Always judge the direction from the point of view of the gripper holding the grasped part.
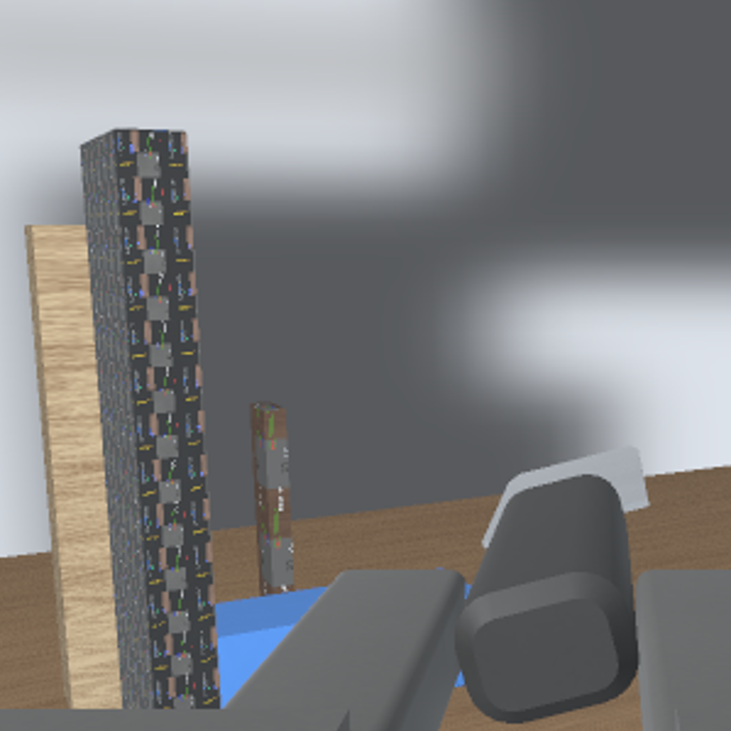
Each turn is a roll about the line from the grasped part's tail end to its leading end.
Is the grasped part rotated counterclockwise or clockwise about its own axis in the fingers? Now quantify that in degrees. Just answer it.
Counterclockwise, 15°
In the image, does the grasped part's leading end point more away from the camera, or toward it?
Away
